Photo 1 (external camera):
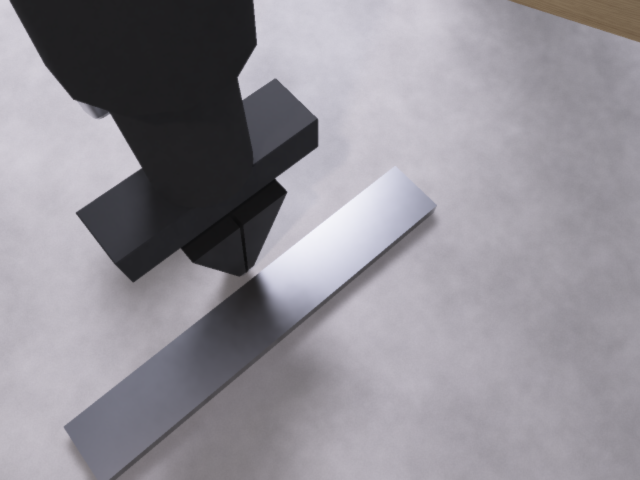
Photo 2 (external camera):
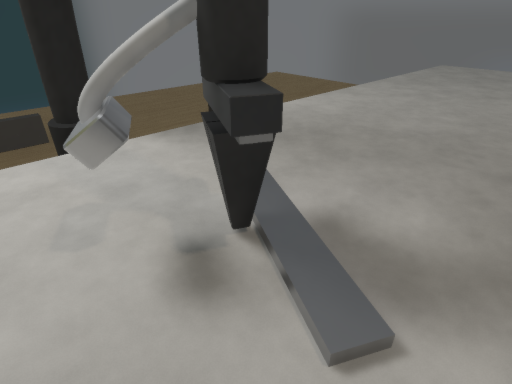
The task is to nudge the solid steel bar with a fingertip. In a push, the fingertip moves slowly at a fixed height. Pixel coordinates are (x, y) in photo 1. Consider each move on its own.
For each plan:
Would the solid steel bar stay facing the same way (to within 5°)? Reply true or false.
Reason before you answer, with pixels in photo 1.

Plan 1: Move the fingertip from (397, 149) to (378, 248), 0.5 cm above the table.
Center of mass: (266, 309)
Looking along the push, its line passes 6.4 cm left of the center of mass.
Pushing on the left turns it clockwise.
Answer: false

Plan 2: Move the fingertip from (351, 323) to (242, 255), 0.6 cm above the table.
Center of mass: (266, 309)
Looking along the push, its line passes 2.2 cm right of the center of mass.
Pushing on the right turns it counterclockwise.
Answer: false

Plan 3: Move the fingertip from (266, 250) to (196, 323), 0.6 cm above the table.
Center of mass: (266, 309)
Looking along the push, its line passes 2.8 cm right of the center of mass.
The fingertip meets that side 81° from head-on, so it slides along it, and the force ends up near the center of mass.
Answer: true
